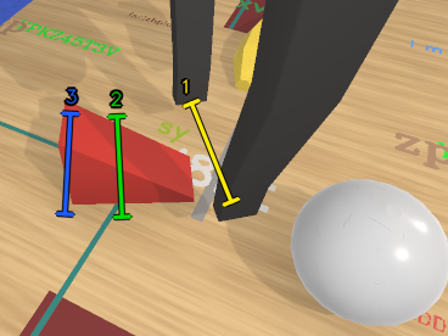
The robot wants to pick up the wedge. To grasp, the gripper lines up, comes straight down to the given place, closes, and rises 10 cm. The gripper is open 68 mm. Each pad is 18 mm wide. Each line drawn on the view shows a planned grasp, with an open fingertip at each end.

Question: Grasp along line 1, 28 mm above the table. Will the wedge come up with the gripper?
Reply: No.
